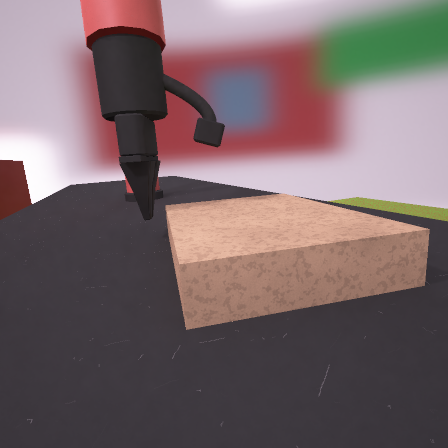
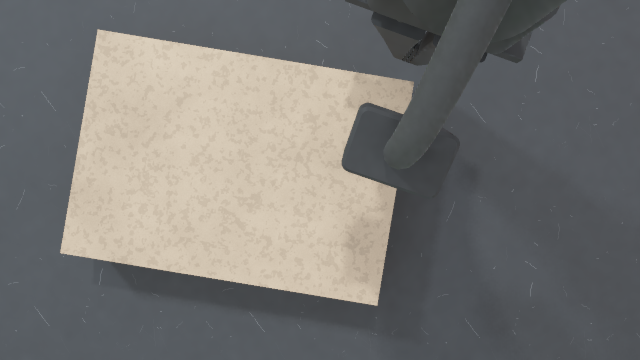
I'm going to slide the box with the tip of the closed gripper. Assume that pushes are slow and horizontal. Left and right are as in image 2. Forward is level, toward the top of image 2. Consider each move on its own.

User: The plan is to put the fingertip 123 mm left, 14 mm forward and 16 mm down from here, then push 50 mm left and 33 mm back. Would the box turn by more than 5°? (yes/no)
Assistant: yes

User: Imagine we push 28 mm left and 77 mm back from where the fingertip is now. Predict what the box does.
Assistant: It slides, and turns clockwise by about 20° (seen from above).

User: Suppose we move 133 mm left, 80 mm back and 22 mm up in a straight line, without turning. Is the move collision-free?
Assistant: No

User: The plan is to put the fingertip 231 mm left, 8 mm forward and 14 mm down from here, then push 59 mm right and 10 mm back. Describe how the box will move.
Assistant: It slides, and turns clockwise by about 15° (seen from above).

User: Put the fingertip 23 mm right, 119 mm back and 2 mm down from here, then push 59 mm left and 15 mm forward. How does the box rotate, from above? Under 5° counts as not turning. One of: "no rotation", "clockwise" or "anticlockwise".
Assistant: no rotation
